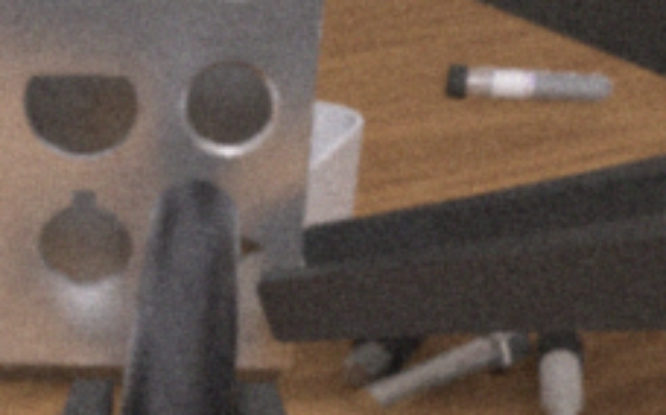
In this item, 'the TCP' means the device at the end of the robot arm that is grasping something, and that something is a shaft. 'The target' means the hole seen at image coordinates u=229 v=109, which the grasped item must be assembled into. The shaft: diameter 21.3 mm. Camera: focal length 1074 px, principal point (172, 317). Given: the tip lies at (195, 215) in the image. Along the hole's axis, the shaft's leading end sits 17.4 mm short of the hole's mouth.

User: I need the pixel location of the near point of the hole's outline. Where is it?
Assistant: (228, 66)
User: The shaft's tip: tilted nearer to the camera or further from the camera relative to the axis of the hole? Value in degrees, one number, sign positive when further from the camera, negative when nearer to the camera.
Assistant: -1
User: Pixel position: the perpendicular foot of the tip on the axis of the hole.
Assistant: (232, 137)
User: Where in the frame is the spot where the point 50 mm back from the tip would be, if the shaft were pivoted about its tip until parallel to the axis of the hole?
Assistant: (196, 327)
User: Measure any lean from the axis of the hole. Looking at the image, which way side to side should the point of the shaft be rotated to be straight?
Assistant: Left
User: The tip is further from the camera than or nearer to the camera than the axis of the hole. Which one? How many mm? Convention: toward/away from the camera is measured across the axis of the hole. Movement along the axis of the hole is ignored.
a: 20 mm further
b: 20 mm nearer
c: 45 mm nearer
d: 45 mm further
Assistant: a
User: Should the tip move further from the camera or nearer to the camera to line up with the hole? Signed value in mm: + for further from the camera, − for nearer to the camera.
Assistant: -20
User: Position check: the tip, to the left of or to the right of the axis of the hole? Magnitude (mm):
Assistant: left, 9 mm
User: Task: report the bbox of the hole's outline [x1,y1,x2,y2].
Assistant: [185, 66, 273, 150]
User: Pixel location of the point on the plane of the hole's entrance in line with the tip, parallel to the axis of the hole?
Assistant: (195, 184)
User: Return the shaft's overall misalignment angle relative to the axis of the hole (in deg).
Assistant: 3 degrees
